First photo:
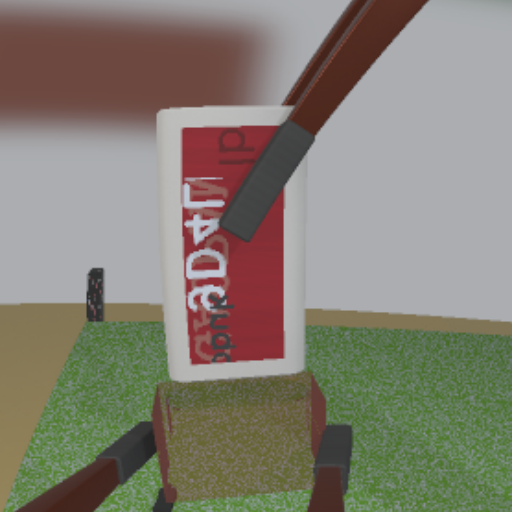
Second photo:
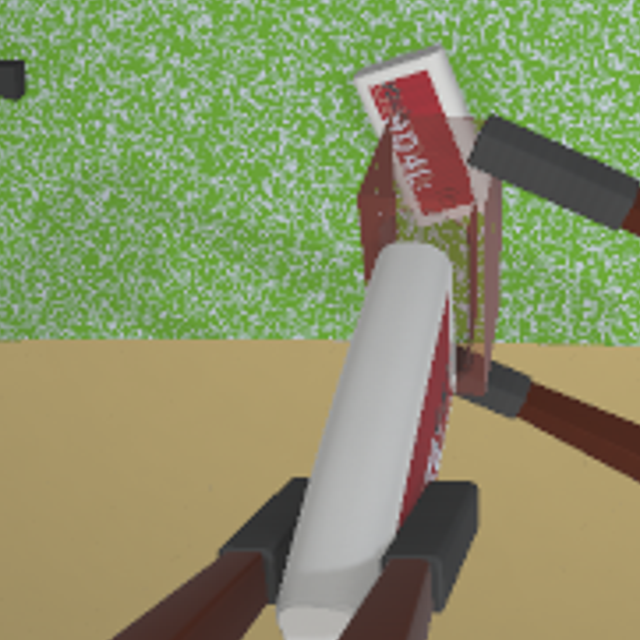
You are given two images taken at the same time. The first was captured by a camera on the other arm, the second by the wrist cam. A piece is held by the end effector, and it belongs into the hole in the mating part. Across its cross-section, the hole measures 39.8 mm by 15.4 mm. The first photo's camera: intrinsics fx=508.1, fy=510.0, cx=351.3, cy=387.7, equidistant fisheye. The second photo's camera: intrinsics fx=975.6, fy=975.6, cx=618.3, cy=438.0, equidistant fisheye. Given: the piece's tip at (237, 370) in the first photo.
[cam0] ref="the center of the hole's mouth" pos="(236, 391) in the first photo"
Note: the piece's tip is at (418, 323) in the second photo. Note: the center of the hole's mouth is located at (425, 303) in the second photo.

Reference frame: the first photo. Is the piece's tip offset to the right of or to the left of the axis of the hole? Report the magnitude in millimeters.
right, 0.5 mm
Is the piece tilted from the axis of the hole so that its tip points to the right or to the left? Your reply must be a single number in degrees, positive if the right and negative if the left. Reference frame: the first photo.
0
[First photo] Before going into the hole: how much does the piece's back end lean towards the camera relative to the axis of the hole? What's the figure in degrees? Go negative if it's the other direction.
0
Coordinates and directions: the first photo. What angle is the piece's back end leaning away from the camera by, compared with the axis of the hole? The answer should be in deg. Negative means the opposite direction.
0
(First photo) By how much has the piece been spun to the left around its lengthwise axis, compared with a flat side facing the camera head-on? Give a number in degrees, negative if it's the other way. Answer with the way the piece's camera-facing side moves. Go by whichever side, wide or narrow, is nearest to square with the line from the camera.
-2
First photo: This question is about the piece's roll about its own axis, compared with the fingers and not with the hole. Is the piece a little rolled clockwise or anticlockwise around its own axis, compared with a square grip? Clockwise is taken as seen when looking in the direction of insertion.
clockwise
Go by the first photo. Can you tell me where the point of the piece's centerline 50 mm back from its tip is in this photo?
(232, 181)
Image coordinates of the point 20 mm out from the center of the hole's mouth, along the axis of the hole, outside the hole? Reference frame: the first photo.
(233, 321)
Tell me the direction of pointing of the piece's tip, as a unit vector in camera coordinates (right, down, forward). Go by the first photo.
[-0.03, 0.92, 0.40]
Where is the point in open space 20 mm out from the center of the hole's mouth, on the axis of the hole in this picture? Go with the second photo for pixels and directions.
(405, 383)
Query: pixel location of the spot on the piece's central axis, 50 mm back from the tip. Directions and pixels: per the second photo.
(363, 562)
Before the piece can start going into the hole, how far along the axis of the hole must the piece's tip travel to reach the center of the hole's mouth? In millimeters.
5.9 mm
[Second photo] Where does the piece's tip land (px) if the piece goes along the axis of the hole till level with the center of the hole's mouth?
(424, 301)
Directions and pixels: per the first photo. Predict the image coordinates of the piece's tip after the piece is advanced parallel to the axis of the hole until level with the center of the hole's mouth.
(238, 390)
